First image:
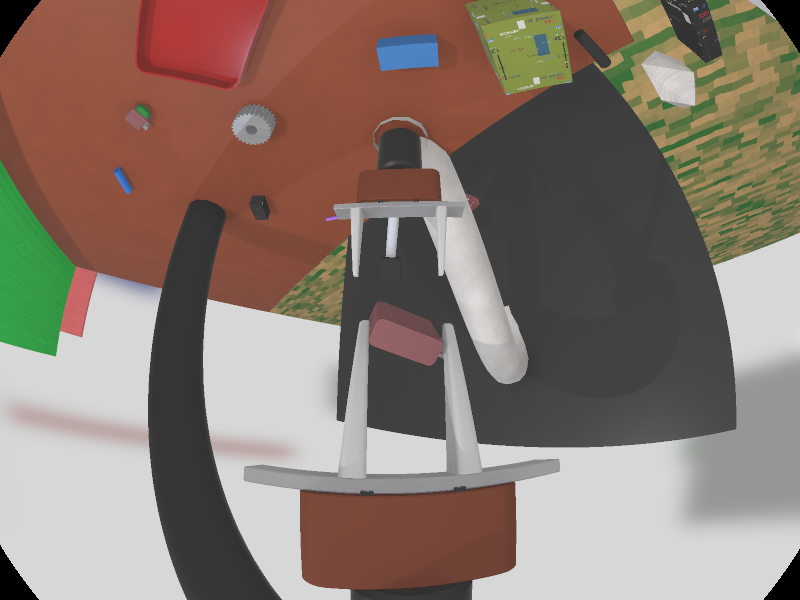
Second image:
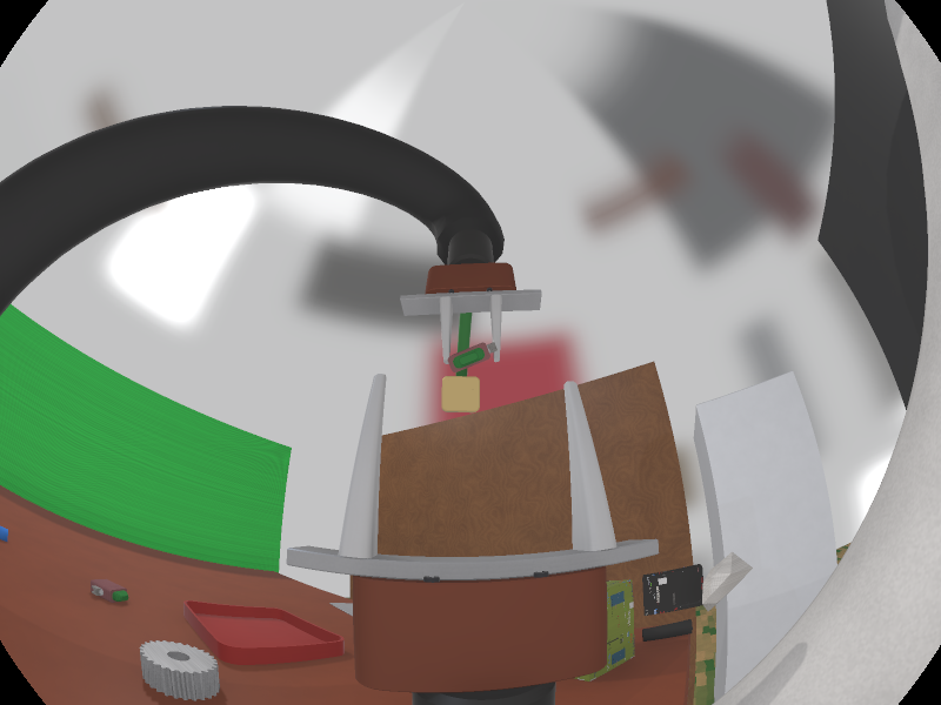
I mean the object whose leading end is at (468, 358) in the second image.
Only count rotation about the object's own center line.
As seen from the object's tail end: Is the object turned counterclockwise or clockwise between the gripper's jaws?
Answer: Clockwise
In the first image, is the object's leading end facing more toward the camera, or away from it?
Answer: Away
